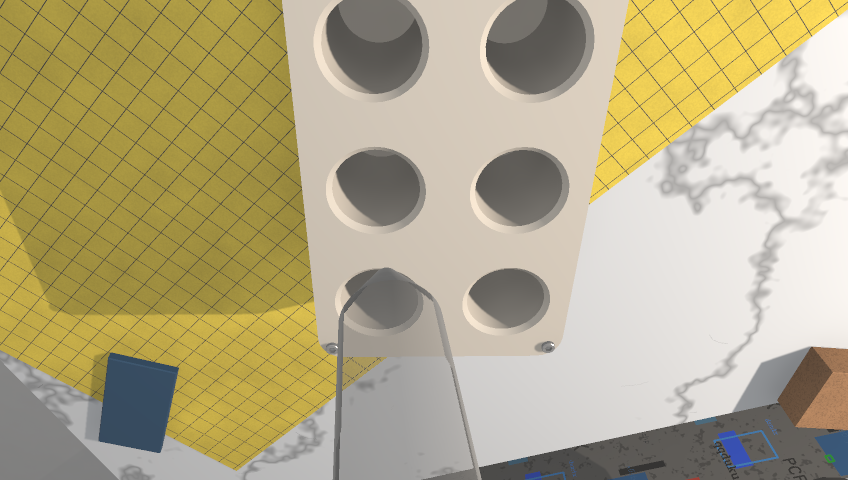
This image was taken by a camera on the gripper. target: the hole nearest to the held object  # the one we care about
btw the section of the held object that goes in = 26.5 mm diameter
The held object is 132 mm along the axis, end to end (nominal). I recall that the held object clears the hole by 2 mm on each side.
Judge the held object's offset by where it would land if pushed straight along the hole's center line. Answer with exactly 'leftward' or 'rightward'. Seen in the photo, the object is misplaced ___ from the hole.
rightward
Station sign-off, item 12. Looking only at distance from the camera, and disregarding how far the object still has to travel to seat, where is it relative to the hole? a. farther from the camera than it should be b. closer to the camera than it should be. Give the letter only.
a
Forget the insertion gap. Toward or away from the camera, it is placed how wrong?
Too far away from the camera
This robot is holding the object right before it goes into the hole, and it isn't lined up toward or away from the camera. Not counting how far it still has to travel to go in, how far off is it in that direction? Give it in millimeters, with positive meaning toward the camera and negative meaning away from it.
-3.4 mm
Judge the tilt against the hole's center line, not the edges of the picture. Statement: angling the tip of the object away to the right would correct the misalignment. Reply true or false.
true
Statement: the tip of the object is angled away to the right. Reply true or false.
false
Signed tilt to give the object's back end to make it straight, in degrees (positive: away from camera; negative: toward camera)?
+7.4°
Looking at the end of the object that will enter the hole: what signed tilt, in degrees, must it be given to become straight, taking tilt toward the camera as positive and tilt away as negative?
7.4°
